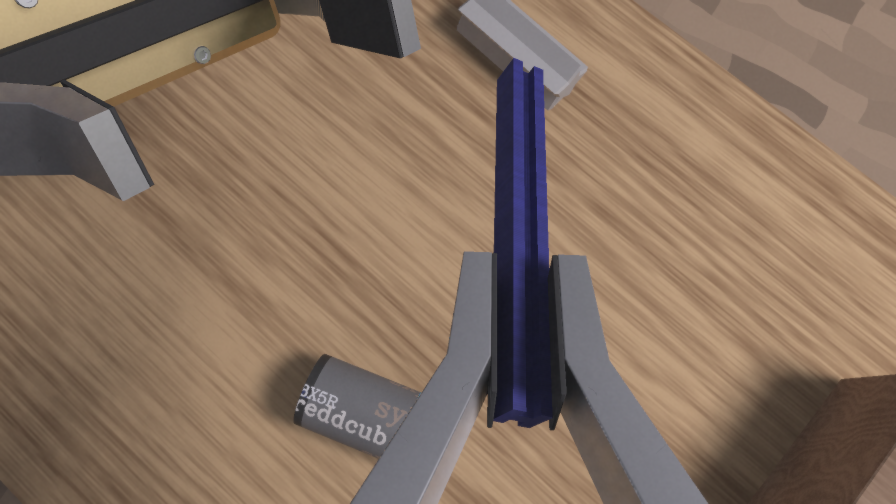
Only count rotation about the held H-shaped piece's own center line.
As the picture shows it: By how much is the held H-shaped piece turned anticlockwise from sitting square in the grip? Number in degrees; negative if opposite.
-26
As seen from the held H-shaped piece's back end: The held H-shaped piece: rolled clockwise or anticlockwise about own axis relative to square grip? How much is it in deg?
Clockwise, 26°
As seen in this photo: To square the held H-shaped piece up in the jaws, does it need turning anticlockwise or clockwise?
Anticlockwise
